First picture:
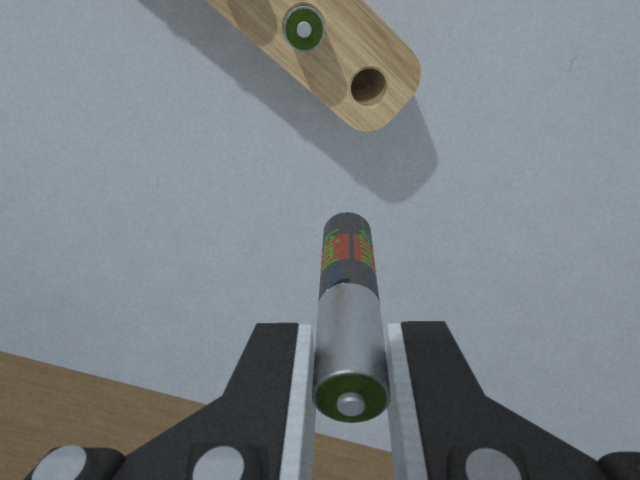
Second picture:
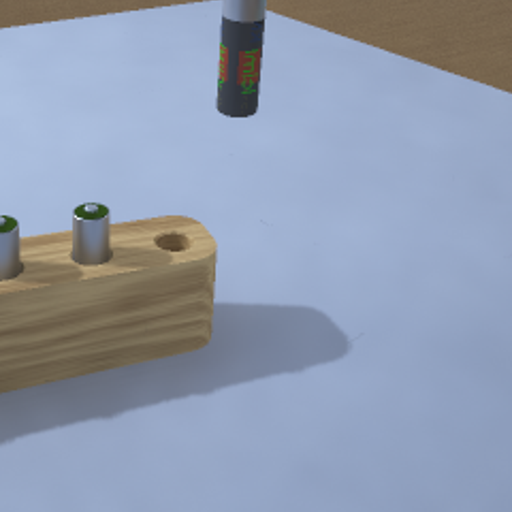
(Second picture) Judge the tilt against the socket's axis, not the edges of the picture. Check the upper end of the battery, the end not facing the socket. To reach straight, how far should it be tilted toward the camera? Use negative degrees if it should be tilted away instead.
-5°
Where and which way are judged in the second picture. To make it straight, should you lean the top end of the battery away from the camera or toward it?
away
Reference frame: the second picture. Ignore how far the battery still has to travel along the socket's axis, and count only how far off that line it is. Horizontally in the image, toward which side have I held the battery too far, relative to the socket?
The right.
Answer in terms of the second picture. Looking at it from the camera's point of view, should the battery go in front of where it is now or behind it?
behind
